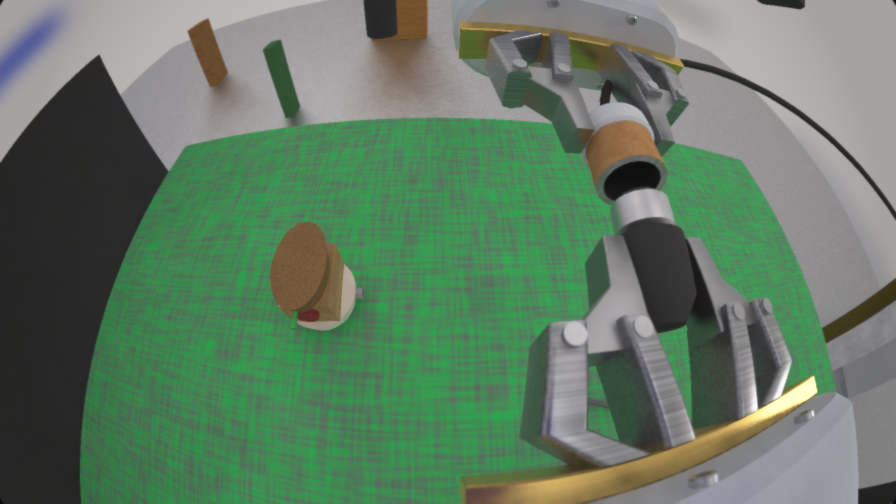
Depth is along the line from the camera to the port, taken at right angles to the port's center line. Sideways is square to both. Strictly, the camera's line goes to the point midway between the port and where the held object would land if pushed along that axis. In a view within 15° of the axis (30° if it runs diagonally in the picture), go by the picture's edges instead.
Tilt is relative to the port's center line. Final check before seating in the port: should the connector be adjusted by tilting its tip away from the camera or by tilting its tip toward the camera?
It should be adjusted by tilting its tip 3° away from the camera.

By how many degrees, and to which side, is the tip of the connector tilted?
4° to the right
